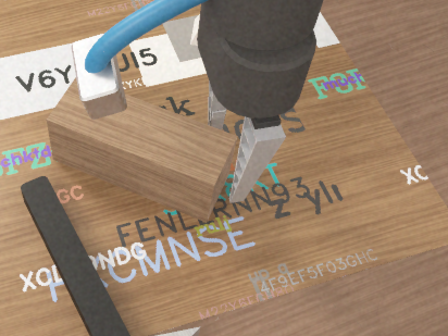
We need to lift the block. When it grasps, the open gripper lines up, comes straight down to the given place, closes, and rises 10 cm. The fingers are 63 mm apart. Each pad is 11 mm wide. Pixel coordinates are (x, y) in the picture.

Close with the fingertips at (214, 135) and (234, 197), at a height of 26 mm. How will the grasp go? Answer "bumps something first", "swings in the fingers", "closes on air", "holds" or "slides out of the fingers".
slides out of the fingers
